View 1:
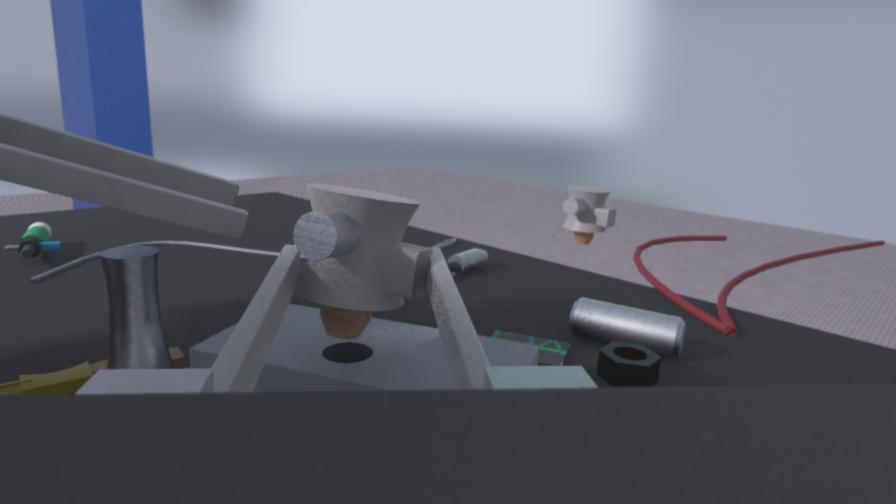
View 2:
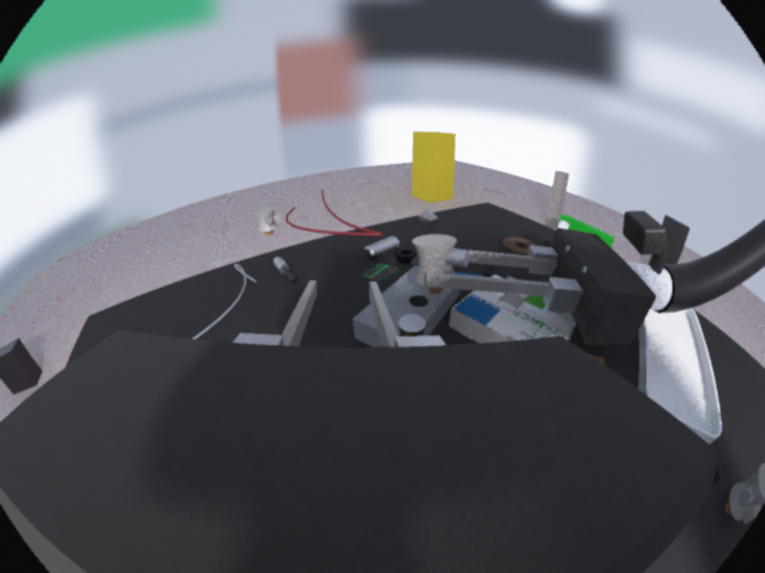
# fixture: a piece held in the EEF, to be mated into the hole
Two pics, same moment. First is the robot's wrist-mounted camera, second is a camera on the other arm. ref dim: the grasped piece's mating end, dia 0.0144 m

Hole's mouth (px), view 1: (347, 352)
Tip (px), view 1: (342, 333)
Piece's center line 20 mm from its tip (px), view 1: (353, 265)
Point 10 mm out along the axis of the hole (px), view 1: (348, 322)
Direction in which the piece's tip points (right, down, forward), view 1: [-0.17, 0.98, 0.14]
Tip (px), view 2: (435, 291)
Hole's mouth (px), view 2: (418, 300)
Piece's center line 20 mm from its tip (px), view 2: (435, 266)
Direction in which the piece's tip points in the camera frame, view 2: [0.09, 0.91, 0.42]
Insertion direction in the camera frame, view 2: [0.02, 0.83, 0.55]
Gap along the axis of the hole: 11.3 mm
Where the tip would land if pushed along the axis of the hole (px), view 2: (434, 303)
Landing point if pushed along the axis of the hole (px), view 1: (342, 370)
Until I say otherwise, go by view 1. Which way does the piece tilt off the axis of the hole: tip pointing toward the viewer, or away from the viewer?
Toward
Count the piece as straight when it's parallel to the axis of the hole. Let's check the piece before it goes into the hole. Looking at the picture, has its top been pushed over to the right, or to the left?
Right
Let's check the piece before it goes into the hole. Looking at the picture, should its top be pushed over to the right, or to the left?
Left
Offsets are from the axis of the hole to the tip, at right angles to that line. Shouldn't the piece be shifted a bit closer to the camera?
No
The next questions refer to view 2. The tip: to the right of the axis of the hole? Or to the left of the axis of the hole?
Right
